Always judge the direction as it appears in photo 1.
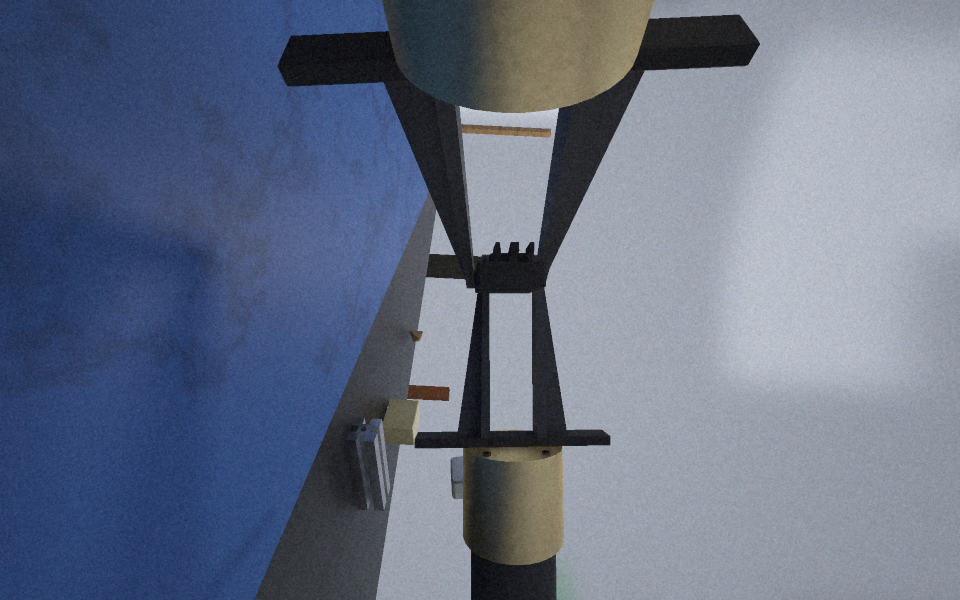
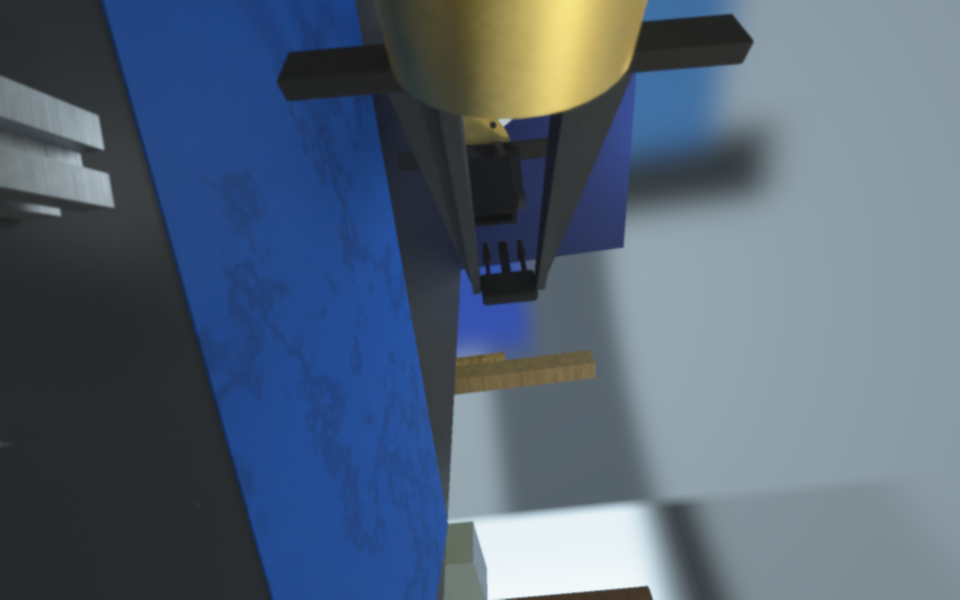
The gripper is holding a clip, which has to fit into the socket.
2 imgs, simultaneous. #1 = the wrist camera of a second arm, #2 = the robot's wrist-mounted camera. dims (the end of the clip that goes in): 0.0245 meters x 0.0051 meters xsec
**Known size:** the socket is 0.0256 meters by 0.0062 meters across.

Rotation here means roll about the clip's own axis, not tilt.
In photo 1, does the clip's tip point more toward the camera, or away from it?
toward
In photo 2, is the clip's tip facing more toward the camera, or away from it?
away
